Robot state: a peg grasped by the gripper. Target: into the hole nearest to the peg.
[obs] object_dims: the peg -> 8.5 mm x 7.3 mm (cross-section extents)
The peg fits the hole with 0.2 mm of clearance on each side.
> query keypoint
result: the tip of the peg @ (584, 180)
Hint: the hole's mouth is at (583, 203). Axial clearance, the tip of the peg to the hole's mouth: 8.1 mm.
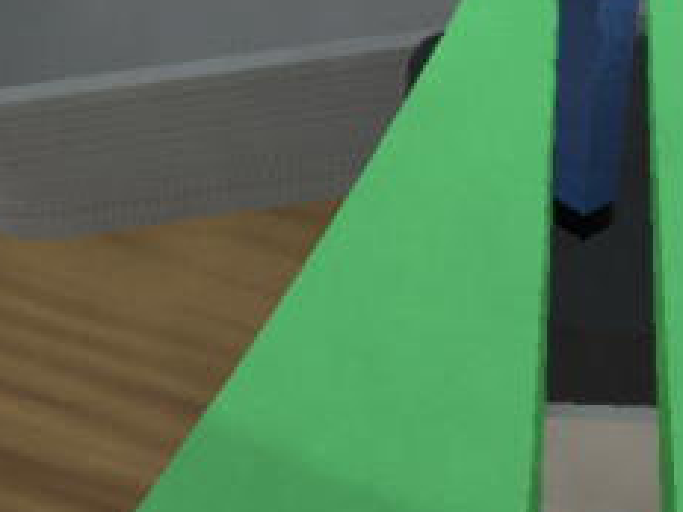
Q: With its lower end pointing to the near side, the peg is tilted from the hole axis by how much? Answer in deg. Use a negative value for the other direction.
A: -0.1
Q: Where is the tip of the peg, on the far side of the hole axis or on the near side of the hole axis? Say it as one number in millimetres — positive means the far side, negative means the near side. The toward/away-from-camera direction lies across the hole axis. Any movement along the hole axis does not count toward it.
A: -0.1
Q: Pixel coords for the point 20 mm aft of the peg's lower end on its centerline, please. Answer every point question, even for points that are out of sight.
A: (589, 112)
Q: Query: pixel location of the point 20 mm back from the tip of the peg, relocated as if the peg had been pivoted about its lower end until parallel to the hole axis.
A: (589, 112)
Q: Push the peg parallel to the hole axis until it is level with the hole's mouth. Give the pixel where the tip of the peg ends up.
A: (583, 204)
